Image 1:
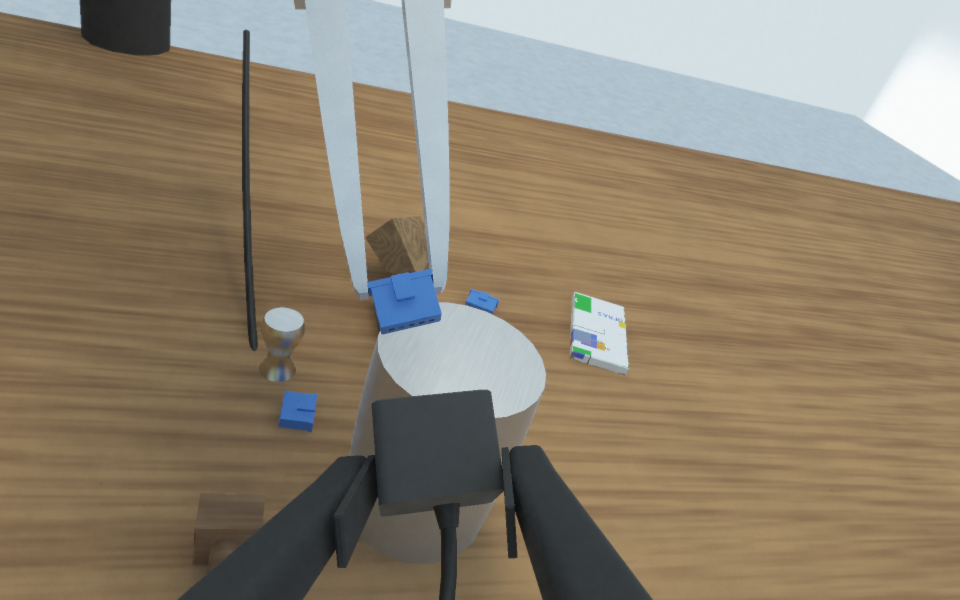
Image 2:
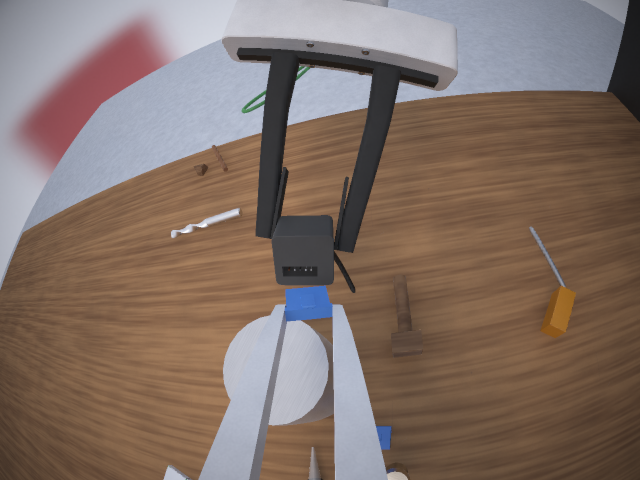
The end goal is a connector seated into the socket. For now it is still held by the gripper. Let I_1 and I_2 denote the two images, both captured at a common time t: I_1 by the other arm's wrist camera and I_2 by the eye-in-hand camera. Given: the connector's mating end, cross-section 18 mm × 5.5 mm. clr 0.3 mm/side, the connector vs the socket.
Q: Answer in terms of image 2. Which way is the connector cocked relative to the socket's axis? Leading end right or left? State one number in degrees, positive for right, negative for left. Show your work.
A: Leading end at [305, 291]
10 mm back along its center line: [307, 306]
If it were straight, that would be at [304, 306]
The difference has a component of 3.6 px right
At about 2.37 px/mm, that's 3.6 / 2.37 = 1.5 mm
Its rear end leans asin(1.5 / 10) = 9° that way, so its leading end points left
Answer: -9

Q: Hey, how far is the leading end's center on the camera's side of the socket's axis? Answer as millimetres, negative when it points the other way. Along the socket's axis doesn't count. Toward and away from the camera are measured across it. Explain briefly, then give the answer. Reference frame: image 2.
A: Image 2: leading end at [305, 291], socket at [299, 271]
Image 1: leading end at [411, 324], socket at [436, 412]
Let g be the gap along the axis, d the offset away from image 2's camera, and s the offset to the right in image 2
s ≈ 3.9 mm
In image 2 it looks 8.8 mm out along the axis: 0.57 g + 0.82 d - 0.02 s = 8.8
In image 1 it looks 26.0 mm out along the axis: 0.97 g - 0.23 d - 0.01 s = 26.0
Solving: g = 25.2 mm, d = -6.7 mm
Answer: 6.7

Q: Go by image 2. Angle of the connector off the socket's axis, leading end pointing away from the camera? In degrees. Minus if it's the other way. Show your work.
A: Leading end at [305, 291]
10 mm back along its center line: [307, 306]
If it were straight, that would be at [304, 306]
The difference has a component of 0.4 px towards the camera
At about 1.77 px/mm, that's 0.4 / 1.77 = 0.2 mm
Its rear end leans asin(0.2 / 10) = 1° that way, so its leading end points away from the camera
Answer: 1

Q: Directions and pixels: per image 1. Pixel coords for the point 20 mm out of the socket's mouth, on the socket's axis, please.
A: [429, 347]

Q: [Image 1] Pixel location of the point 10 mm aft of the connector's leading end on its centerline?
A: [403, 294]

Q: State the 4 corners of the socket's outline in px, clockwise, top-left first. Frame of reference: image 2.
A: [282, 266], [317, 266], [317, 276], [283, 276]

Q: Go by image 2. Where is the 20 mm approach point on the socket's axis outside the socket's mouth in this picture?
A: [296, 295]

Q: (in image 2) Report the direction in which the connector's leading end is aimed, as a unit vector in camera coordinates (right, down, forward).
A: [-0.13, -0.46, 0.88]

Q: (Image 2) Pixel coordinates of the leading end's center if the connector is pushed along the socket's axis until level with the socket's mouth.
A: [308, 262]

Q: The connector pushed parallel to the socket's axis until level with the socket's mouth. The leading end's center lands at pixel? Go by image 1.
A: [420, 409]

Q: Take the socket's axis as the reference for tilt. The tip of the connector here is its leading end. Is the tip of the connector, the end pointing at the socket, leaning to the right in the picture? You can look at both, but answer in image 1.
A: Yes

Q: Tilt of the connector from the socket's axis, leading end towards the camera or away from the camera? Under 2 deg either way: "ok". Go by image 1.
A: ok
